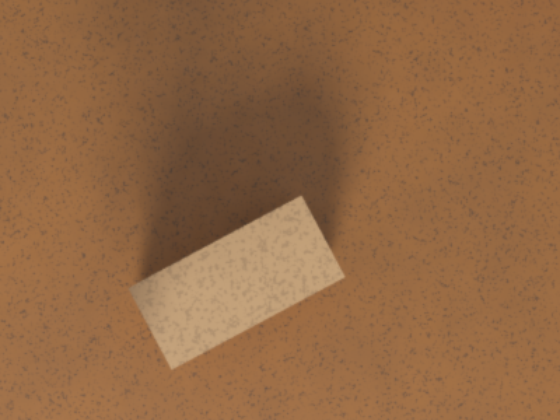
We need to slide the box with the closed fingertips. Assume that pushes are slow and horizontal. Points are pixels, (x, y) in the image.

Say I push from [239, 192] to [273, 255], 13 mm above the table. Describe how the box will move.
It slides, and turns clockwise by about 25° (seen from above).

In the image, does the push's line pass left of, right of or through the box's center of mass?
Right of it

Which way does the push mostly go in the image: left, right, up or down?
down
